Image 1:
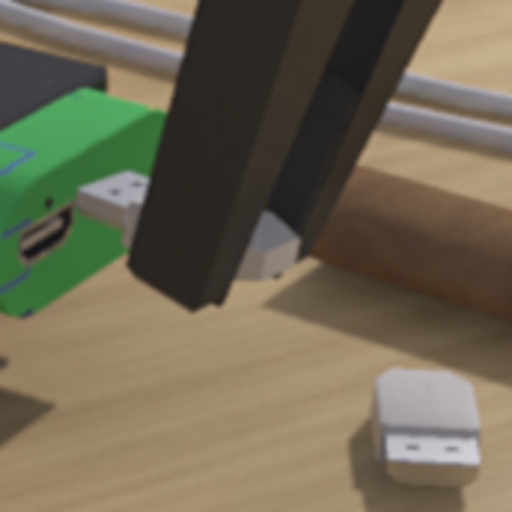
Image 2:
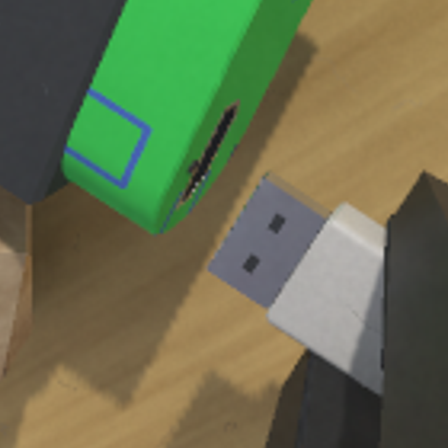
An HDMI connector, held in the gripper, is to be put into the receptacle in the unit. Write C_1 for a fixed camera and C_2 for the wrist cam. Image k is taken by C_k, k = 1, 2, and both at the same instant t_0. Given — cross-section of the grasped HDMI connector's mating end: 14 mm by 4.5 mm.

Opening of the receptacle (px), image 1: (46, 235)
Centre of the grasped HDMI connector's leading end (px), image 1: (99, 193)
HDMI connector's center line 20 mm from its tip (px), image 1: (214, 235)
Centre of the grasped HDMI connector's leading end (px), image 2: (239, 217)
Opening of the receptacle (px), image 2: (210, 151)
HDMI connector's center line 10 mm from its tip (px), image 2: (309, 264)
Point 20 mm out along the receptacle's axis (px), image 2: (344, 238)
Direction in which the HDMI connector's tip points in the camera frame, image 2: [-0.83, -0.55, -0.01]
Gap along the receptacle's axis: 8.8 mm
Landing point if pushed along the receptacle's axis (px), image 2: (177, 177)
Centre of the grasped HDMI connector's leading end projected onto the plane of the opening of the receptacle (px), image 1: (48, 179)
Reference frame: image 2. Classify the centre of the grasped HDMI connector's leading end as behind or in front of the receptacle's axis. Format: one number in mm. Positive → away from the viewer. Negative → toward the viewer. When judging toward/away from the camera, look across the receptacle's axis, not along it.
-7.8
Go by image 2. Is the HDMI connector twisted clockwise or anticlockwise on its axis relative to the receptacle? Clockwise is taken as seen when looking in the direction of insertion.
Clockwise
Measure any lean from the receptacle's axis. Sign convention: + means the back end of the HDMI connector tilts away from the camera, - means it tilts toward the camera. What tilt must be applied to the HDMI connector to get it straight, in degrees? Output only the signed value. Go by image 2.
-4
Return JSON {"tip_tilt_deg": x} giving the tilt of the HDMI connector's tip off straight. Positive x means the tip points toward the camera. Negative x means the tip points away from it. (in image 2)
{"tip_tilt_deg": 4}
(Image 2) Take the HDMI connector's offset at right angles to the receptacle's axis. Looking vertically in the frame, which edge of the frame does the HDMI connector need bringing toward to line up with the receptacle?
The top edge
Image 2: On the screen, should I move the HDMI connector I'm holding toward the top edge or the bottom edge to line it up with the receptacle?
top
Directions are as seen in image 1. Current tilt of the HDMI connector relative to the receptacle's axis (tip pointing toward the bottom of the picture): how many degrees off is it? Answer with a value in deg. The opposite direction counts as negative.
-4
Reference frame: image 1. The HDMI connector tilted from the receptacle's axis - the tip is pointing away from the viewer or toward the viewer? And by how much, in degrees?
1° away
